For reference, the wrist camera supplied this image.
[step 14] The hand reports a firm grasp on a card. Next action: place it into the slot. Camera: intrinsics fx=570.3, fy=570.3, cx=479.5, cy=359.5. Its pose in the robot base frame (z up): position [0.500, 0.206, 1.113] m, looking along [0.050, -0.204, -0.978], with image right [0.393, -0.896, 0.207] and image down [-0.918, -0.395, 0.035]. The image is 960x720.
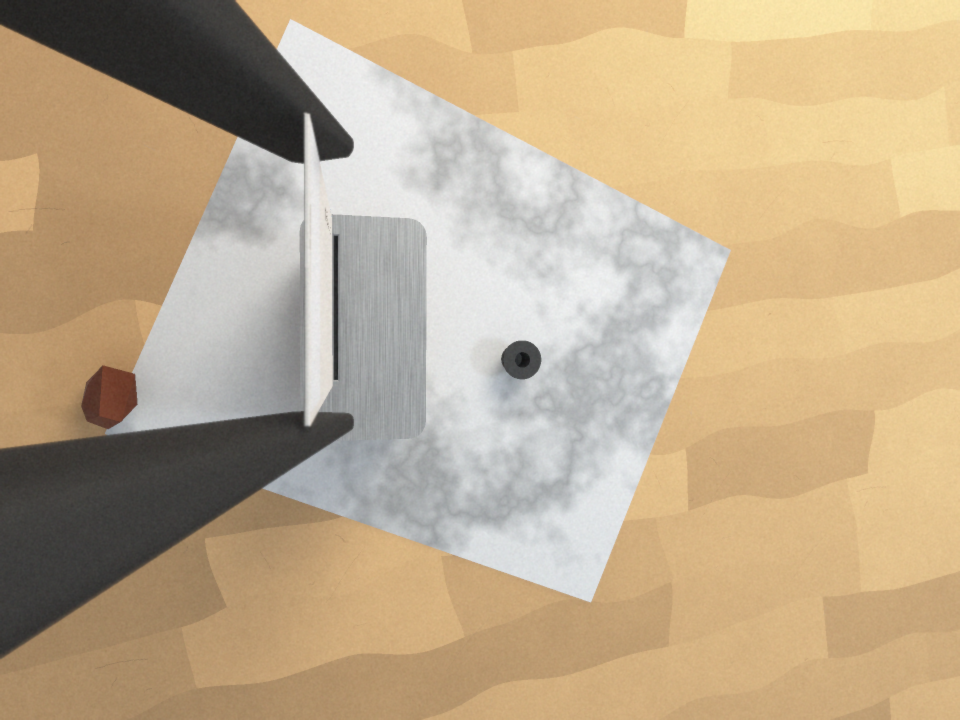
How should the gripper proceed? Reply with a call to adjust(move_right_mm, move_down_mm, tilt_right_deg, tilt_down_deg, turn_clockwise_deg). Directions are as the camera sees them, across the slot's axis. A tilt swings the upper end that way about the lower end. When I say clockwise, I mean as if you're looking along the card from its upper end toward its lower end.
adjust(0.2, 0.0, 0, 0, 0)
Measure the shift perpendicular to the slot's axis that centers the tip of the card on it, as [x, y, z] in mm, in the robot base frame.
[0.1, -0.2, 0.0]
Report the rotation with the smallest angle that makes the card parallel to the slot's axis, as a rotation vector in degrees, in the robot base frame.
[0, 0, 0]
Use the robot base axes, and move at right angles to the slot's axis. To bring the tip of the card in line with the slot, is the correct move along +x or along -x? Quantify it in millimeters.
0 mm
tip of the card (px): x=330, y=302
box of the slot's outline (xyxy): [333, 237, 337, 378]
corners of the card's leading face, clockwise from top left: x=329, y=221, x=332, y=222, x=332, y=382, x=329, y=382
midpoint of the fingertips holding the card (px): x=324, y=286
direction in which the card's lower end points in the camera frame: [-0.21, -0.04, 0.98]
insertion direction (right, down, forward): [-0.21, -0.04, 0.98]
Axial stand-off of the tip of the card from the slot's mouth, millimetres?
Can't tell exactly when looking along the axis: about 25 to 48 mm. A side view would help.
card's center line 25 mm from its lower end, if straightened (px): x=326, y=296
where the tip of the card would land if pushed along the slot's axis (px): x=335, y=308
